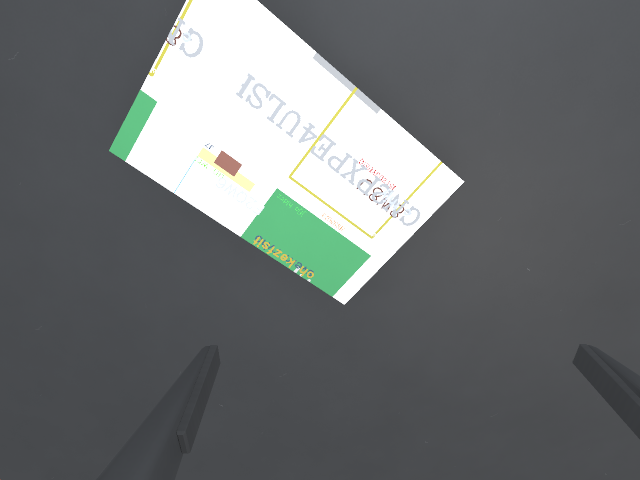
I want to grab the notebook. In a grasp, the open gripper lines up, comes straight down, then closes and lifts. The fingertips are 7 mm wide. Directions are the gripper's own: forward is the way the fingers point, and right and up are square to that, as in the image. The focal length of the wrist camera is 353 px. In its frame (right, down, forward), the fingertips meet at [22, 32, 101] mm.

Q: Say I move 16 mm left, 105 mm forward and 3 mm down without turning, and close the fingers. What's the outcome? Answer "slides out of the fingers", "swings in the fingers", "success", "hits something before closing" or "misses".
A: hits something before closing
